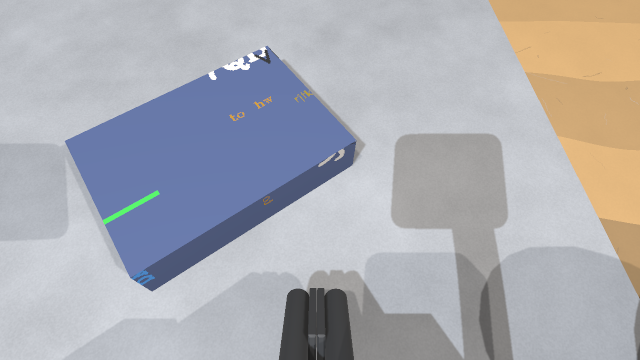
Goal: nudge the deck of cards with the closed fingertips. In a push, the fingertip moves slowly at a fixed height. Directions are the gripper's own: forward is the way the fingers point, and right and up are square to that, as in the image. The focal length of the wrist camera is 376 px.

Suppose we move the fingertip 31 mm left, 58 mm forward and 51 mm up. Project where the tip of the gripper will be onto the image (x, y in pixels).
(242, 120)

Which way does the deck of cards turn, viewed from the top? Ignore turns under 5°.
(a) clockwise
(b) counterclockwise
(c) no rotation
b
